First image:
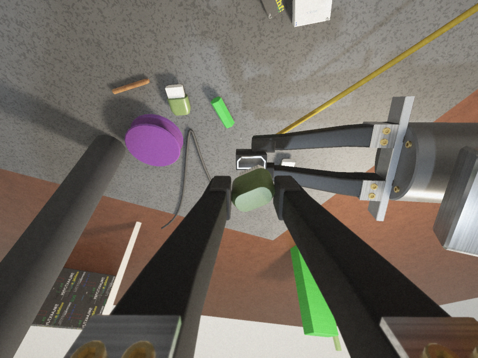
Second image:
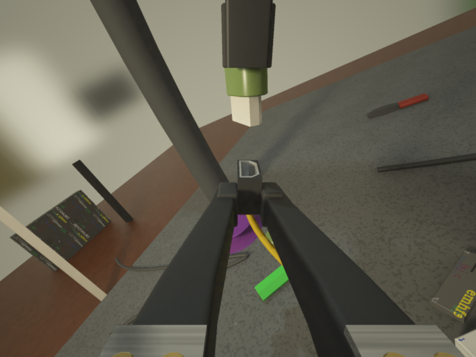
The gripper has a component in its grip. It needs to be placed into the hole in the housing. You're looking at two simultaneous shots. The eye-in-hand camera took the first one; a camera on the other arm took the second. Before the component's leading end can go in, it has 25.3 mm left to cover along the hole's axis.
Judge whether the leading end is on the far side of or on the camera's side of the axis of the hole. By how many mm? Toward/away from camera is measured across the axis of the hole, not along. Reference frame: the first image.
Far side, 1 mm
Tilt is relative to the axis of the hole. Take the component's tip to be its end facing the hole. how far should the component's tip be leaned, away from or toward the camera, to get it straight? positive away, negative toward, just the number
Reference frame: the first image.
+4.5°
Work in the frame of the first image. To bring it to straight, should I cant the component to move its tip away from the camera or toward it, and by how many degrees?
Tip away from the camera, 4.5°
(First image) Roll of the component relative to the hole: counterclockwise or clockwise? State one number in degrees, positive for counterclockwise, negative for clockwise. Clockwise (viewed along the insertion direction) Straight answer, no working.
25.1
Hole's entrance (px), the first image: (251, 162)
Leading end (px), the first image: (251, 173)
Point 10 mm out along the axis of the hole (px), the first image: (252, 166)
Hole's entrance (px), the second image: (248, 168)
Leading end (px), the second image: (247, 122)
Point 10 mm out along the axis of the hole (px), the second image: (249, 151)
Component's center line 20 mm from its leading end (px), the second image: (245, 80)
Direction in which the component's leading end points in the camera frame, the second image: [0.08, 0.89, 0.44]
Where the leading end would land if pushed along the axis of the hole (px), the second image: (246, 167)
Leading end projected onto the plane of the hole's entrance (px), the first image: (249, 163)
